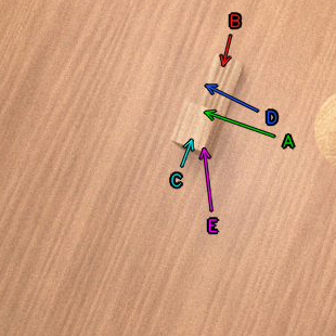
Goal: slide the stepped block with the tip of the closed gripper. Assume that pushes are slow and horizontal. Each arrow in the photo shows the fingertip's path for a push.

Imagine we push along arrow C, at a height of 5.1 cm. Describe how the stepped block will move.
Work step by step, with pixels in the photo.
The push goes from [181, 166] to [191, 140].
In the photo, it goes mostly up.
The center of mass is at [205, 118]. Projected to the push's height, it's at [201, 112].
The push's line passes through the center of mass.
Pushing up, through the center of mass, slides it with almost no turn.
Answer: It slides along with almost no turn.
